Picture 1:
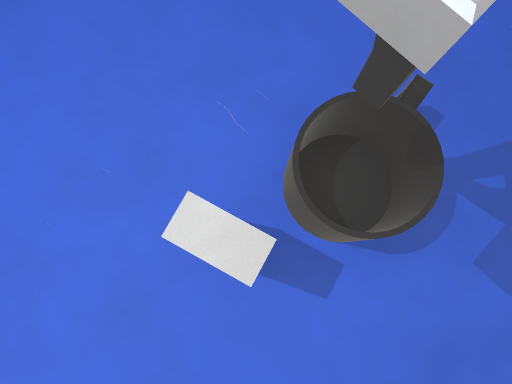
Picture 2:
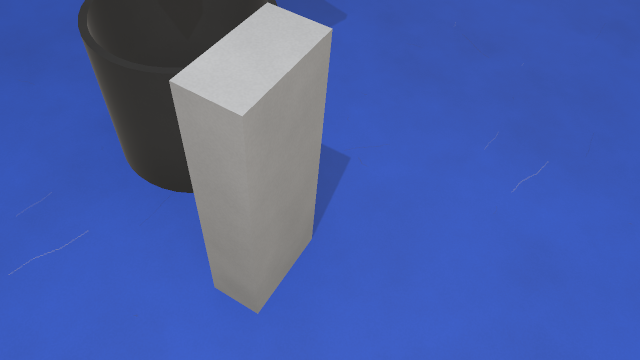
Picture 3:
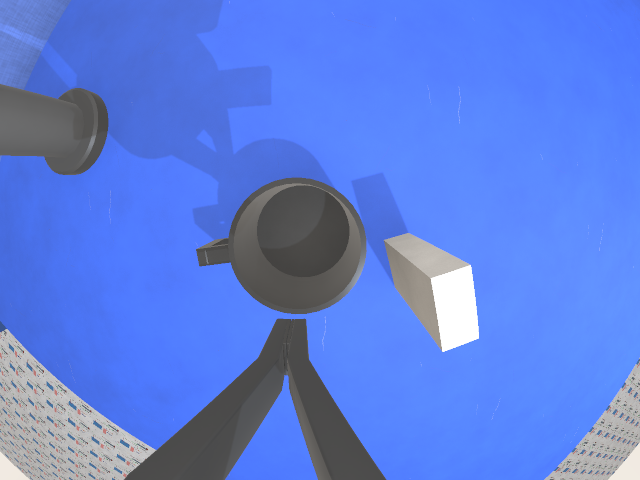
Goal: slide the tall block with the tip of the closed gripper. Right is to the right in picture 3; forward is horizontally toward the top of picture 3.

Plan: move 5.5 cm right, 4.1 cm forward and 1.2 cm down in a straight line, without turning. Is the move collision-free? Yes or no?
Yes
